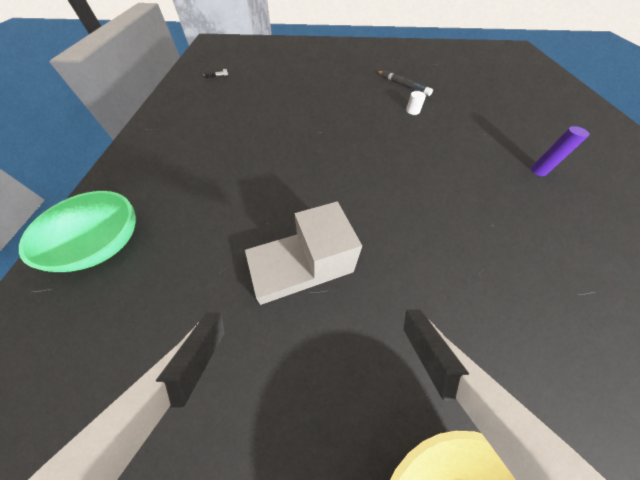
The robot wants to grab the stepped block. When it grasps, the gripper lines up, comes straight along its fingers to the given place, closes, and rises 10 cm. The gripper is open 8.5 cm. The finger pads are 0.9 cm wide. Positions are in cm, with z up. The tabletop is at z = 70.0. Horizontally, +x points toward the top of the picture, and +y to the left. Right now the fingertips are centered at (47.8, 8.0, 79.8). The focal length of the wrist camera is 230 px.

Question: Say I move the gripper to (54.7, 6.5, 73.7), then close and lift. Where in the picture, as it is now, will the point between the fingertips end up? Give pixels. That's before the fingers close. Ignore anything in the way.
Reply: (332, 255)

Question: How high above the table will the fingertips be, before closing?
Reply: 3.7 cm

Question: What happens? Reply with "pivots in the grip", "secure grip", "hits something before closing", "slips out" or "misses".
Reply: secure grip
